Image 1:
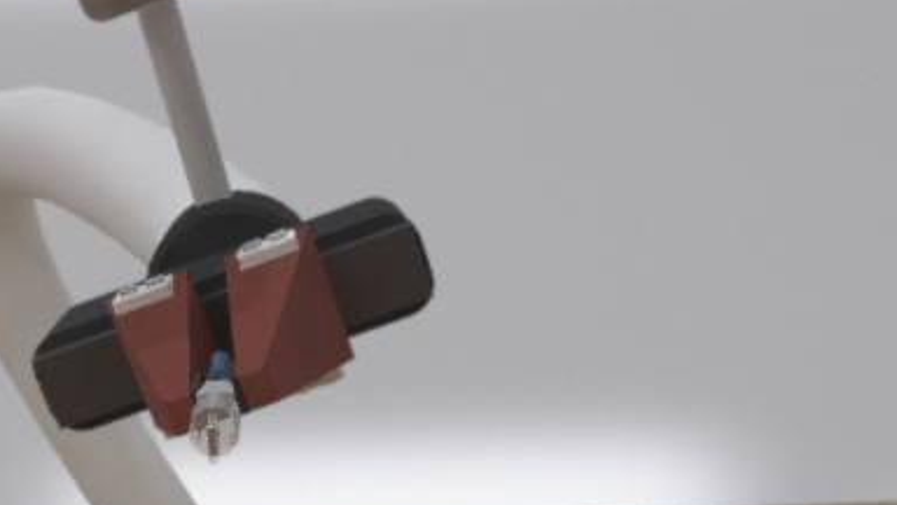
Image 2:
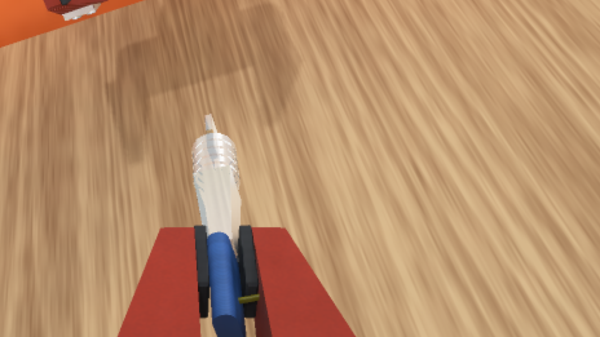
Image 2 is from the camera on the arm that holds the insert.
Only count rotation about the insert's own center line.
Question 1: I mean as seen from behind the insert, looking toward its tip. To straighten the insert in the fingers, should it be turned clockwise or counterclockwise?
Clockwise
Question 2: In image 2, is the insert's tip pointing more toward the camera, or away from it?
Away
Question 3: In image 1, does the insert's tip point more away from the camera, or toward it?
Toward
